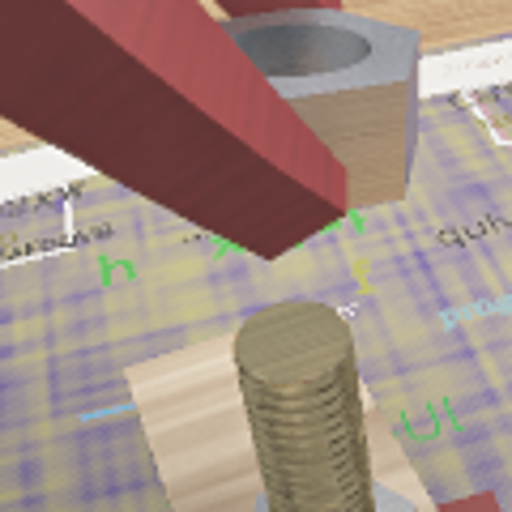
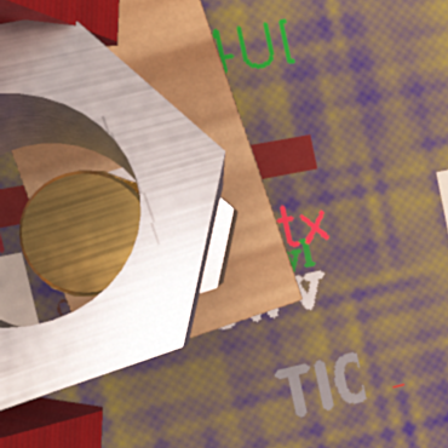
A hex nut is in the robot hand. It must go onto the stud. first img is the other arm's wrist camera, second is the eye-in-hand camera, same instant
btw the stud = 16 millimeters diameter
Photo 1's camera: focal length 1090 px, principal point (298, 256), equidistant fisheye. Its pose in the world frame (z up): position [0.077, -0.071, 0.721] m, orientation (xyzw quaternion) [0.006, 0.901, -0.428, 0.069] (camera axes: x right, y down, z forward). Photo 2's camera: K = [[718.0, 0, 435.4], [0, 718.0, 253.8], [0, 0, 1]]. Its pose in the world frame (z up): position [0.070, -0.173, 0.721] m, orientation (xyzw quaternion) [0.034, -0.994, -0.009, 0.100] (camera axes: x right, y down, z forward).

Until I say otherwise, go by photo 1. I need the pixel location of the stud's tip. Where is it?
(291, 337)

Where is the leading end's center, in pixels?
(297, 162)

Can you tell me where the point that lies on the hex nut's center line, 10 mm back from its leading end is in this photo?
(295, 79)

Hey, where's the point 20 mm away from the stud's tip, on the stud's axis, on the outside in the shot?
(268, 213)

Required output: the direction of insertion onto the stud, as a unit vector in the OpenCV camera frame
[0.13, 0.77, 0.62]

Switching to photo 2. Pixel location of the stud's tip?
(86, 233)

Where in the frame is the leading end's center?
(54, 235)

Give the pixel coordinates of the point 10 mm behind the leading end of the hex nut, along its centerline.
(26, 217)

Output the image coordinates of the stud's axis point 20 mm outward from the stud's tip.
(27, 232)

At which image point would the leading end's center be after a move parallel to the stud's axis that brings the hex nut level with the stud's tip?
(124, 235)

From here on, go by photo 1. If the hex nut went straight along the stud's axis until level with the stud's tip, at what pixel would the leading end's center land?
(325, 335)

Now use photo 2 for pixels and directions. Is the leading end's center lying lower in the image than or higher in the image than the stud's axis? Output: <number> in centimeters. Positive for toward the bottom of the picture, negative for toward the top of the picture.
0.03

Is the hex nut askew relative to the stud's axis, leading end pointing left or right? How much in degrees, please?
5.8 degrees left

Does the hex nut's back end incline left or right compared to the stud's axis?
Right

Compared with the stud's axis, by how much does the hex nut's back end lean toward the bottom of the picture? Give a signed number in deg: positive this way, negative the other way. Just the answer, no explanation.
-7.8

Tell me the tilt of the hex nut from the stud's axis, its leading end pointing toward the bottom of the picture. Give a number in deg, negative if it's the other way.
7.8

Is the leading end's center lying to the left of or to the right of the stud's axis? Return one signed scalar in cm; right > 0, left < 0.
0.43

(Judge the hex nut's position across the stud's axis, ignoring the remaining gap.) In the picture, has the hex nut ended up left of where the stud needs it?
No
